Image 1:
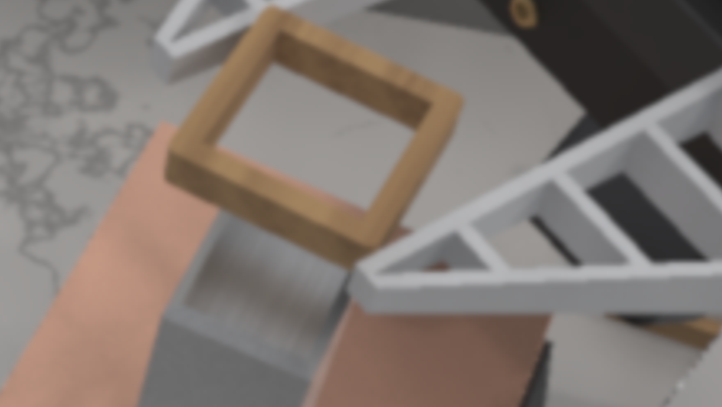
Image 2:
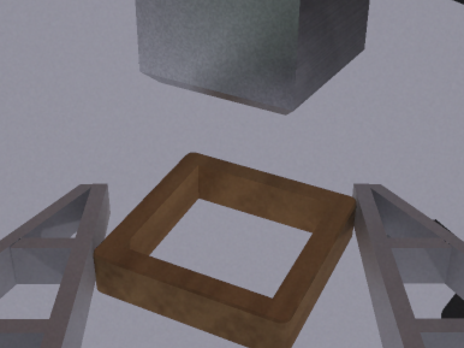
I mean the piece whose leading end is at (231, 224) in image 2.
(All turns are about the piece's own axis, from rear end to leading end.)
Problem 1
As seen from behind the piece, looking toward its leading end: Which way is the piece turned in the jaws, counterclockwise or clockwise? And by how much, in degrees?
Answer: Counterclockwise, 25.9°

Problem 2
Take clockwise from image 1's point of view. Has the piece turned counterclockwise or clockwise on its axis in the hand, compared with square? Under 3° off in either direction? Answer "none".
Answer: Counterclockwise

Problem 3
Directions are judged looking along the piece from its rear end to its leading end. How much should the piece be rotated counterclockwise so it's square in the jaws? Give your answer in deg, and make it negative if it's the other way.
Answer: -25.9

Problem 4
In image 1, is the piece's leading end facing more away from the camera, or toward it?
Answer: Away
